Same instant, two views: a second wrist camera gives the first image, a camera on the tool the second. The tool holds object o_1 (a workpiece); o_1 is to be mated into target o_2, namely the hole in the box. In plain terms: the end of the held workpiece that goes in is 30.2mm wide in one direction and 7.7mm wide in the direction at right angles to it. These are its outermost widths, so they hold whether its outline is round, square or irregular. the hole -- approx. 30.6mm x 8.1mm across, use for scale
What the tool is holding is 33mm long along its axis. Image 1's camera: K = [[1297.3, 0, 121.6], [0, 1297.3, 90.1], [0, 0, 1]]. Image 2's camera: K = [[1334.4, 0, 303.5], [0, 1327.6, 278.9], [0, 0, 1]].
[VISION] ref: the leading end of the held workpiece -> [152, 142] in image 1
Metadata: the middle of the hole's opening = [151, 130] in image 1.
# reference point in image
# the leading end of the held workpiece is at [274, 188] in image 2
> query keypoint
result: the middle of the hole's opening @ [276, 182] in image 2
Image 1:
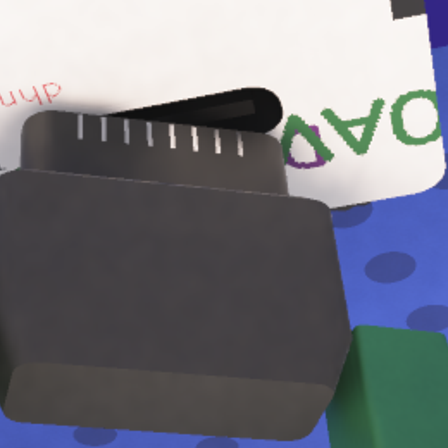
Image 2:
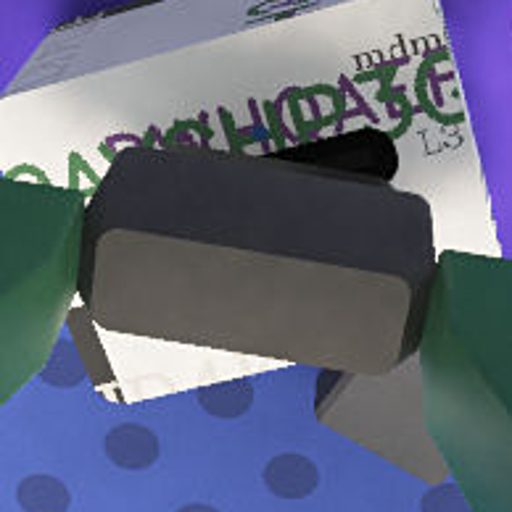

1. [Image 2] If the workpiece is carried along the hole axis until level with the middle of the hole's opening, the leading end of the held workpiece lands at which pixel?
[275, 182]

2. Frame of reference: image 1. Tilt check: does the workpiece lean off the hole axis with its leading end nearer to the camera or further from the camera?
nearer

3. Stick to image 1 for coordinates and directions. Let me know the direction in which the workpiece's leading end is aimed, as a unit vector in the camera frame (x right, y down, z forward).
[-0.03, -0.73, 0.68]

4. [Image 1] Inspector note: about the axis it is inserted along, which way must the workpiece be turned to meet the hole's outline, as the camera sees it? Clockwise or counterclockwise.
counterclockwise

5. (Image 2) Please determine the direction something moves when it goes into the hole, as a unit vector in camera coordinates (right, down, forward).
[0.04, -0.44, 0.90]

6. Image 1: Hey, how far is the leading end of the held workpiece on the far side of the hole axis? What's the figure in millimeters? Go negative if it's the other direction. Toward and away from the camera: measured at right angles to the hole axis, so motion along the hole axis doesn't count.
0.0

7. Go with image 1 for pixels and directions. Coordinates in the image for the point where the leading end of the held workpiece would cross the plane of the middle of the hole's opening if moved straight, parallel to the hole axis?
[152, 130]

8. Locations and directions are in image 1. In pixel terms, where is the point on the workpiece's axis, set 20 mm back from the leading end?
[161, 288]

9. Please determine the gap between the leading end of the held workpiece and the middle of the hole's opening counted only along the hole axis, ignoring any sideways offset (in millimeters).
1.9

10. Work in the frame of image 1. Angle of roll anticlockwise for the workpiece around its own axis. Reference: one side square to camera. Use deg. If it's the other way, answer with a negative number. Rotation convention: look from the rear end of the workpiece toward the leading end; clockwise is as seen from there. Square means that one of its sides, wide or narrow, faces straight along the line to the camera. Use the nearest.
-14

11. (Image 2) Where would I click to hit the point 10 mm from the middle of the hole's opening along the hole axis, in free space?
[271, 214]

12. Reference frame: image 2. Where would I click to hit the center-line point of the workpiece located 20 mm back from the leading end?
[260, 251]
